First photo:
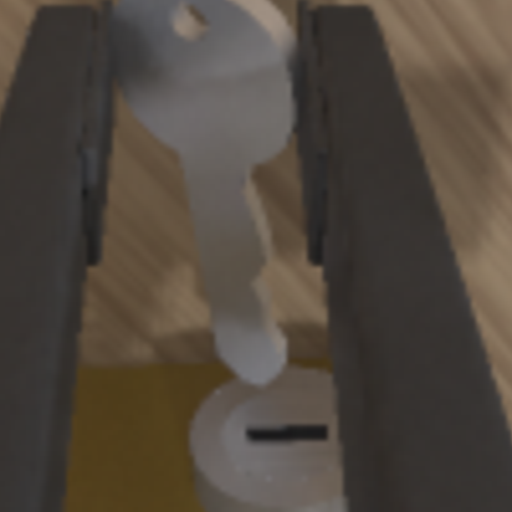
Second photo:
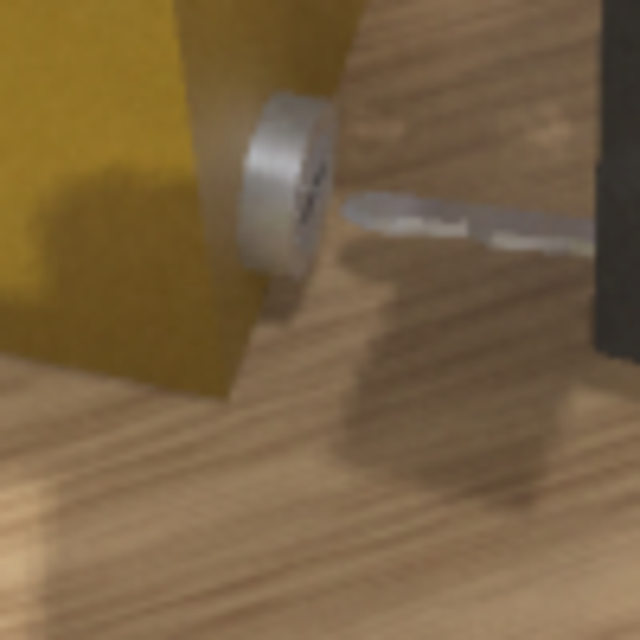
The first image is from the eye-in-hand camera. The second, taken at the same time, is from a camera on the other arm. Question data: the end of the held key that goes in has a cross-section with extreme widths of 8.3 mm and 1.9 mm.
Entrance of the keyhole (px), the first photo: [287, 434]
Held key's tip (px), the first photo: [257, 378]
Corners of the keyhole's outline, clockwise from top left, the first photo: [246, 427], [326, 424], [327, 440], [247, 444]
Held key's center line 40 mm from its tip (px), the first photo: [208, 81]
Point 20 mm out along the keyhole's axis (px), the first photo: [283, 300]
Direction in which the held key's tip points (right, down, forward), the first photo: [0.14, 0.83, 0.53]
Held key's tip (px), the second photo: [345, 207]
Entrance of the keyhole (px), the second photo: [314, 190]
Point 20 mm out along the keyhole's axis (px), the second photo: [474, 221]
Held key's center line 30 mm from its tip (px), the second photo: [584, 238]
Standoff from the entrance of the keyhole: 2.9 mm
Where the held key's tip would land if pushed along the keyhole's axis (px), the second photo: [322, 203]
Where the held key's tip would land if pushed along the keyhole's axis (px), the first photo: [258, 395]

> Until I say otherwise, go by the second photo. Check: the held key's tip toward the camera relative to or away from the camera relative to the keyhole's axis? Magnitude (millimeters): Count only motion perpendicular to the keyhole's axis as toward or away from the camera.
Away, 6.9 mm

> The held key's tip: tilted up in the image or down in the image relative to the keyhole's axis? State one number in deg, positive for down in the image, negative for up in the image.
4

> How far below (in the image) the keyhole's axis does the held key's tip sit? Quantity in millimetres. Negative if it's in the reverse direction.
1.3

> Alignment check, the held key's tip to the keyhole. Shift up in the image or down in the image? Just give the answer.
Up

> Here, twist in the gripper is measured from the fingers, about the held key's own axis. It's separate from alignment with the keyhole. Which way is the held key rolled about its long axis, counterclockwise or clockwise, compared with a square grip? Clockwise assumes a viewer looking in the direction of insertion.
Clockwise

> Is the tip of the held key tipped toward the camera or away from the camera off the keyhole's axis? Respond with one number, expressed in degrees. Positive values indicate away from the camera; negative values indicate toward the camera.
-3

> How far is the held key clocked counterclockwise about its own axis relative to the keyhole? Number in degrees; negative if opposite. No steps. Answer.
-30
